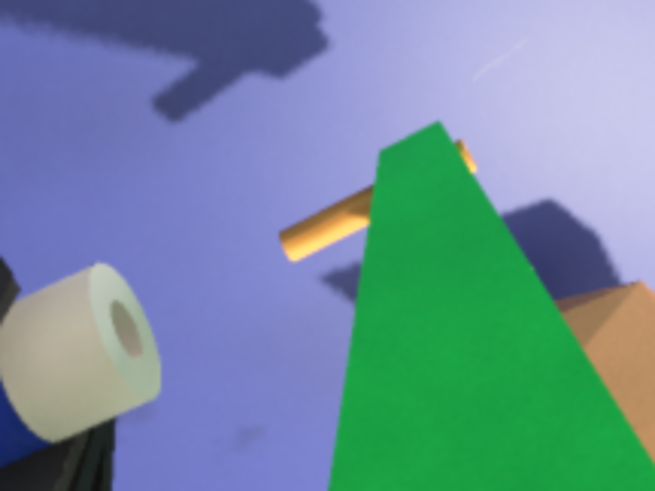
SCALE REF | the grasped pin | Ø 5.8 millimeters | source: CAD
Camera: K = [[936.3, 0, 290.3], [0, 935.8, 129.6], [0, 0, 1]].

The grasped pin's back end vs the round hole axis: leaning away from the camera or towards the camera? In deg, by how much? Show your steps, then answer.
If it were straight, the grasped pin would be seen about 82° from end-on
It's seen about 74° from end-on
Its back end leans 82 - 74 = 8° towards the camera, so its leading end points away from the camera
=> 8° towards
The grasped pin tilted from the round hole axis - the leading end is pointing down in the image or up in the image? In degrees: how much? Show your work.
Leading end at [287, 246]
30 mm back along its center line: [441, 167]
If it were straight, that would be at [445, 174]
The difference has a component of 7.2 px up in the image
At about 5.95 px/mm, that's 7.2 / 5.95 = 1.2 mm
Its back end leans asin(1.2 / 30) = 2° that way, so its leading end points down in the image
=> 2° down
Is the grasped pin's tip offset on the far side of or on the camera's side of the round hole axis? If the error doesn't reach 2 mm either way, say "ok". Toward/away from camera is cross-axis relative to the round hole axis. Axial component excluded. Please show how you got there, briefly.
Leading end at [287, 246], round hole at [126, 329]
Gap along the axis ≈ 6.9 mm
Pushed straight in, it lands at [251, 262]
Its miss has a component of 130.2 px away from the camera
Scale that way ≈ 1.78 px/mm
Offset = 130.2 / 1.78 = 73.1 mm
=> far side
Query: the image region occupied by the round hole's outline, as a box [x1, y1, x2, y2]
[110, 300, 142, 359]
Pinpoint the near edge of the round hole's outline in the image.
[116, 334]
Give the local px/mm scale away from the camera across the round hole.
3.5
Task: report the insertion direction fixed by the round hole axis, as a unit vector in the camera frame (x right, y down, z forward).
[-0.90, 0.42, 0.09]
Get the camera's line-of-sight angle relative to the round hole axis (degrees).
71
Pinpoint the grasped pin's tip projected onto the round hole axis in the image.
[190, 301]
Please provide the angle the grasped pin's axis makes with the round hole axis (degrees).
8
